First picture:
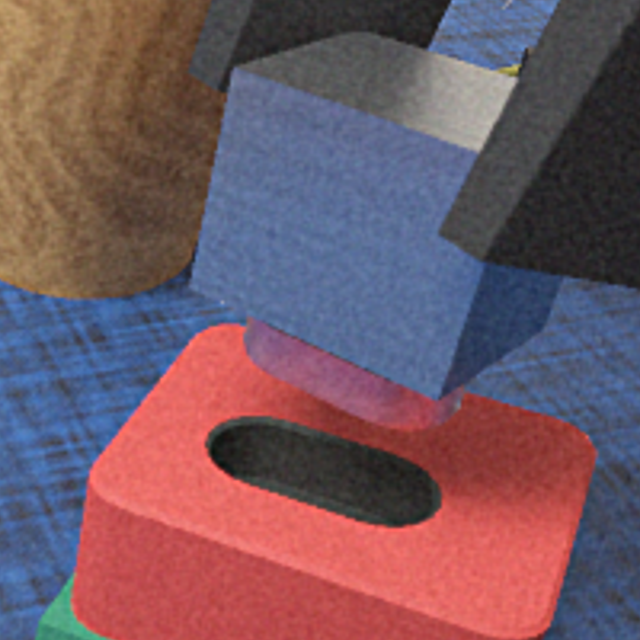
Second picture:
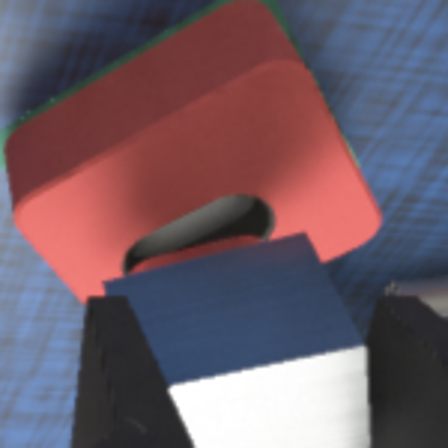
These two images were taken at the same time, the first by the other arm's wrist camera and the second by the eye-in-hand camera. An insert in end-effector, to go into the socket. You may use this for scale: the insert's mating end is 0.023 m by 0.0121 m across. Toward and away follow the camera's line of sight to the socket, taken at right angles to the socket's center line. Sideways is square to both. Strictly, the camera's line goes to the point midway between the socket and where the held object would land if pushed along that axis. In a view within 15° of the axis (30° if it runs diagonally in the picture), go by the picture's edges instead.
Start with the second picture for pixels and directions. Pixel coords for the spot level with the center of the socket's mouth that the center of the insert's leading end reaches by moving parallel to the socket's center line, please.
(185, 235)
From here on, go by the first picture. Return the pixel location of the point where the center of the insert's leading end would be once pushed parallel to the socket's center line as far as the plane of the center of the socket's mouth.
(324, 452)
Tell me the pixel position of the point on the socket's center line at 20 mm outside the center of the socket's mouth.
(372, 293)
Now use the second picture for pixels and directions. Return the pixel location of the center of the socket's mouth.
(197, 245)
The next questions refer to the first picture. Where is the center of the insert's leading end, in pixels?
(345, 378)
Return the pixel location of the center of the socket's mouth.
(321, 468)
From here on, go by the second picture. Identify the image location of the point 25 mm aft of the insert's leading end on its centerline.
(245, 406)
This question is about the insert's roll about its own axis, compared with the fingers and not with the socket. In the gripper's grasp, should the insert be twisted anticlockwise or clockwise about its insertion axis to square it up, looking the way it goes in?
Clockwise
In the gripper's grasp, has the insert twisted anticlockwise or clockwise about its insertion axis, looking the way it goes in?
Anticlockwise
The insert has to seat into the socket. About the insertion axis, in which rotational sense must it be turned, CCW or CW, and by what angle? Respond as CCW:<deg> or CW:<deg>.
CCW:16.7
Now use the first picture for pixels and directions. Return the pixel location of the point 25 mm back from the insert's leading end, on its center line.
(418, 128)
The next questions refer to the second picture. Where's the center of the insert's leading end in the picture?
(199, 275)
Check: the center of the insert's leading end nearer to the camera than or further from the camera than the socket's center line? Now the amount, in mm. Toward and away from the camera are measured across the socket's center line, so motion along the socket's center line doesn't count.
nearer, 3 mm
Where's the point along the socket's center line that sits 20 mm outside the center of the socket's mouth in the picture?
(232, 340)
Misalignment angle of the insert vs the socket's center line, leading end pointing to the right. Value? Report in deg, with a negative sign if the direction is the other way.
+0.5
